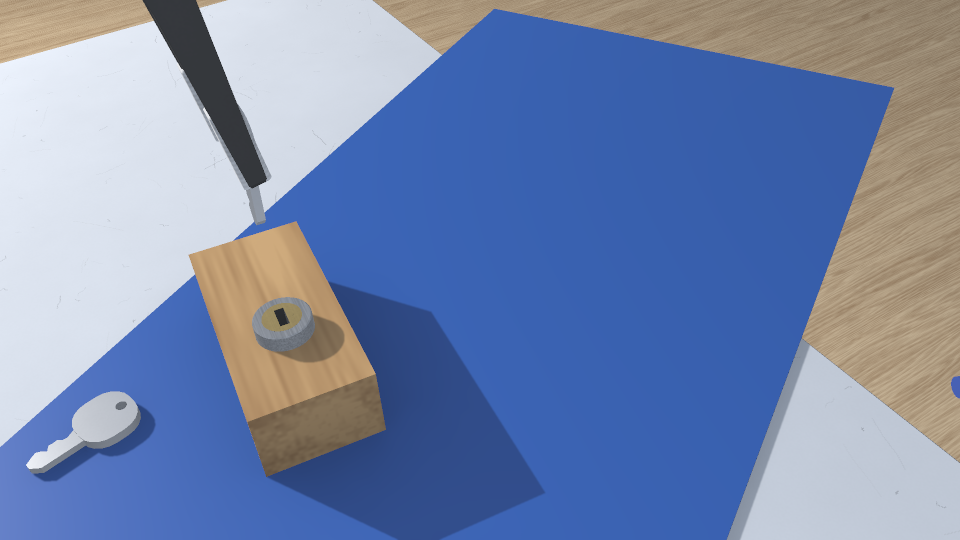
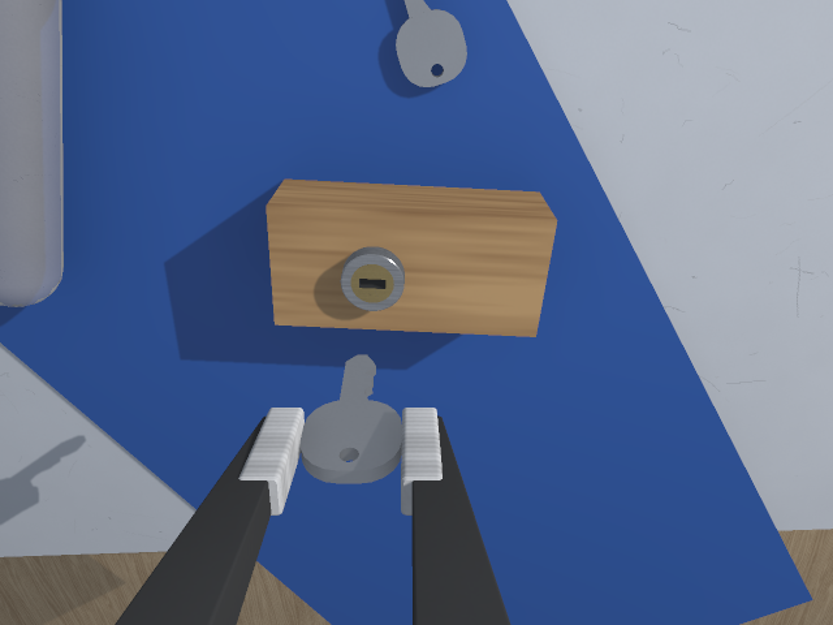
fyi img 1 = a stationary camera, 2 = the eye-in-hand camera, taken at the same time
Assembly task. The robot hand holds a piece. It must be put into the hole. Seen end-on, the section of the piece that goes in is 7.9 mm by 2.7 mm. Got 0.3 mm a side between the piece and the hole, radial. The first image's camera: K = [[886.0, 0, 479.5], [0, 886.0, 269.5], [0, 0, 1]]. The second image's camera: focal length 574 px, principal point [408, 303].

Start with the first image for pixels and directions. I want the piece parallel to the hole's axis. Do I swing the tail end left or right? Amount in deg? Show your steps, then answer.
Tip at [259, 222]
10 mm back along its center line: [253, 196]
If it were straight, that would be at [252, 196]
The difference has a component of 1.3 px right
At about 3.37 px/mm, that's 1.3 / 3.37 = 0.4 mm
Its tail end leans asin(0.4 / 10) = 2° that way, so its tip points left
Answer: left, 2°

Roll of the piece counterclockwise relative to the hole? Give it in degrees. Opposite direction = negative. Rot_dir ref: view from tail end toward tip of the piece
3

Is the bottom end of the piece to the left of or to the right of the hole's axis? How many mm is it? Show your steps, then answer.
Tip at [259, 222], hole at [281, 316]
Gap along the axis ≈ 41.1 mm
Pushed straight in, it lands at [284, 315]
Its miss has a component of 3.1 px right
Scale that way ≈ 3.0 px/mm
Offset = 3.1 / 3.0 = 1.0 mm
Answer: right, 1.0 mm
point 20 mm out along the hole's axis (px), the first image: [269, 273]
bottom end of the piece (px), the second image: [362, 358]
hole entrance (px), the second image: [372, 283]
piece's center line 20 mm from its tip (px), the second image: [356, 411]
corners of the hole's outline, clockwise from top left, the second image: [359, 278], [385, 279], [385, 289], [359, 287]
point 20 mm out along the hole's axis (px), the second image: [368, 314]
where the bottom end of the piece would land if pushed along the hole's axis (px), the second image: [372, 286]

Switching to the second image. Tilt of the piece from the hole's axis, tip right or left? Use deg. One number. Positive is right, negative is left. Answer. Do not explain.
0
